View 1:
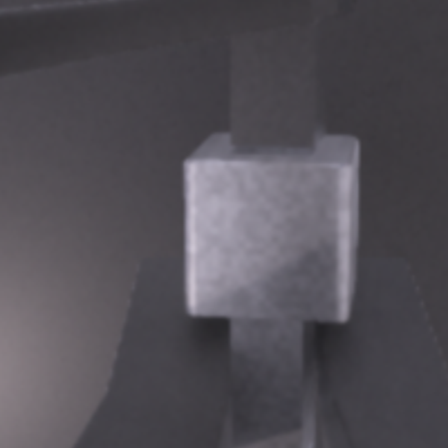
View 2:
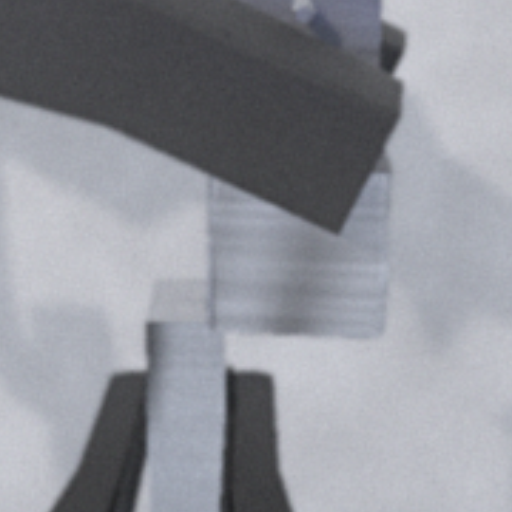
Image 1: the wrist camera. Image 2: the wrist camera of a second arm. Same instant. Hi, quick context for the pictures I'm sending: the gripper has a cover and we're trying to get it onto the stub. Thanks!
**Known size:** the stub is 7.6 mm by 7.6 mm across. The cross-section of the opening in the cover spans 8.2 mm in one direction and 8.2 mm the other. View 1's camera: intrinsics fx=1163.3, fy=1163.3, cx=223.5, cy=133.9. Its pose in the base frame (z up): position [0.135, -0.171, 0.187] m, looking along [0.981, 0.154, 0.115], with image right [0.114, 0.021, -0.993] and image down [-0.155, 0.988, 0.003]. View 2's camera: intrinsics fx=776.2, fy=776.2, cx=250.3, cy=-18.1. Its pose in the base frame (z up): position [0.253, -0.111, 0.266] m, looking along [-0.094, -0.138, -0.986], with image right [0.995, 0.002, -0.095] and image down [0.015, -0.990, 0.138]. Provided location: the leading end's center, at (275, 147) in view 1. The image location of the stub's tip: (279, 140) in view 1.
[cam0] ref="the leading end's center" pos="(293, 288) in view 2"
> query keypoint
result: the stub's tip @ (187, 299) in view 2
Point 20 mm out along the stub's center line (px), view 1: (277, 349)
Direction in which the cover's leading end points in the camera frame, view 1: [-0.01, -0.99, -0.17]
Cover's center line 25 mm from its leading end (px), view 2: (300, 37)
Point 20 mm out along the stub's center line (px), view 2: (184, 108)
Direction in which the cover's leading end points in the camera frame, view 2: [-0.02, 0.99, 0.16]
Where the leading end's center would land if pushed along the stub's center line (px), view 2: (293, 311)
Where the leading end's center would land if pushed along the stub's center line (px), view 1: (275, 122)

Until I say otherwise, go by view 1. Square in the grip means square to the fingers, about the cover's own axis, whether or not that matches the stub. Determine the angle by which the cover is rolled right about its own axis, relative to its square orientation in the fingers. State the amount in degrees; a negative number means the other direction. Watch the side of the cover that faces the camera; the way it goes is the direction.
-10

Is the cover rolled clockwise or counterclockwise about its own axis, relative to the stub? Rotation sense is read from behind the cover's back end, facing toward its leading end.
Clockwise

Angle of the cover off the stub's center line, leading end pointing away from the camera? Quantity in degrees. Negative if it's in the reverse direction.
-1

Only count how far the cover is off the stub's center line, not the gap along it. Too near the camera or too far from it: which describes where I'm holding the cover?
Too far from it.

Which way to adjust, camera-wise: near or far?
Near.

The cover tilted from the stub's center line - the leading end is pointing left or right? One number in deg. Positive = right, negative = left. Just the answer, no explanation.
0
